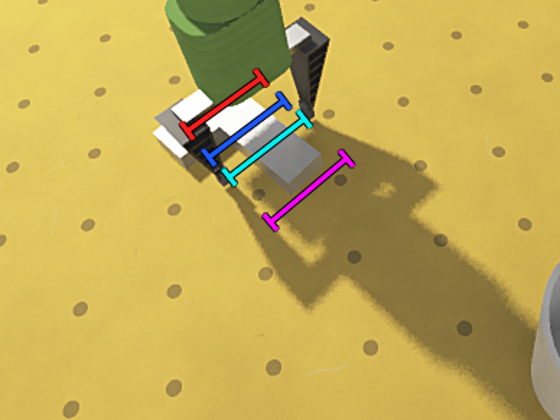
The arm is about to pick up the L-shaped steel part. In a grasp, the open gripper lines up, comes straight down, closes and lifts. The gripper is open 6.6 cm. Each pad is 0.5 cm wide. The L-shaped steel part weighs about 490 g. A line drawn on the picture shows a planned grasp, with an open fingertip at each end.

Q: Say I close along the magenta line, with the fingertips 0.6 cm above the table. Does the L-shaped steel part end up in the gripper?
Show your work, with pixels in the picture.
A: Open fingertips: [270, 222] and [346, 158]
Way in: clear.
Between the pads: nothing. They close 0.6 cm to the side of it.
Answer: No.
